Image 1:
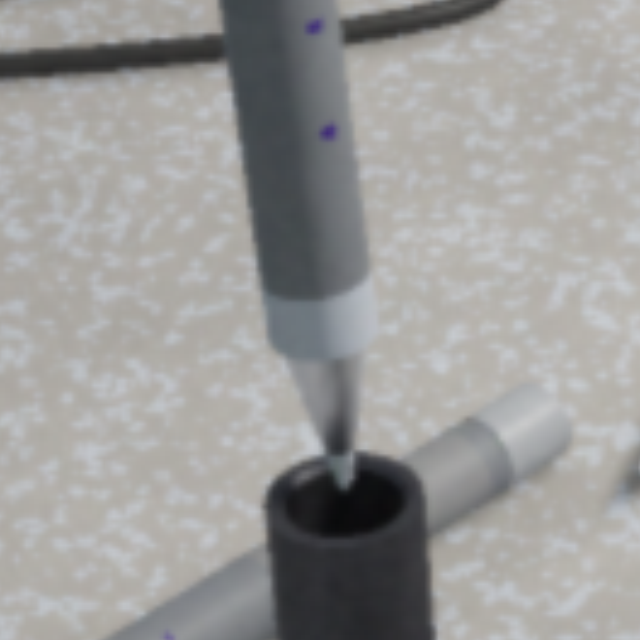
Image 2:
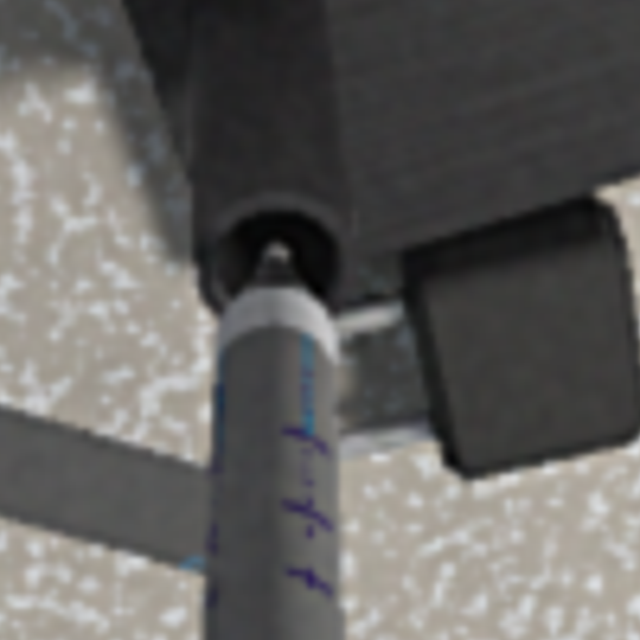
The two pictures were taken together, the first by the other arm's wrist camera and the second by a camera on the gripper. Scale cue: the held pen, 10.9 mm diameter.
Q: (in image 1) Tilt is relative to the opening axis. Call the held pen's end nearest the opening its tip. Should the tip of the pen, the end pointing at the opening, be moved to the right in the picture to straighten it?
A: No
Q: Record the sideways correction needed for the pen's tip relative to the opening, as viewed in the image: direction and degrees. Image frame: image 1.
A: Left, 2°
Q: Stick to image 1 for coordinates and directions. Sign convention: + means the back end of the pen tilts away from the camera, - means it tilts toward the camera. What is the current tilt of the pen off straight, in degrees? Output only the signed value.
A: +4
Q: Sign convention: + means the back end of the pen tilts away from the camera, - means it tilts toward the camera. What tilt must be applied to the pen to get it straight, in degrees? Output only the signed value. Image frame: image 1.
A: -4
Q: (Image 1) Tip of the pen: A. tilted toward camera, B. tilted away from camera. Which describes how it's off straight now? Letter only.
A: A
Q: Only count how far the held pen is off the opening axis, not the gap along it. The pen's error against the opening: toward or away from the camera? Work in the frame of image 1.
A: Away
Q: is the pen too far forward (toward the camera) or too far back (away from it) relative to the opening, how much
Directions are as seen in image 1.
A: too far back, 2.1 mm
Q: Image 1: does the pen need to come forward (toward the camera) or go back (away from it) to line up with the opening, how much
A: forward, 2.1 mm
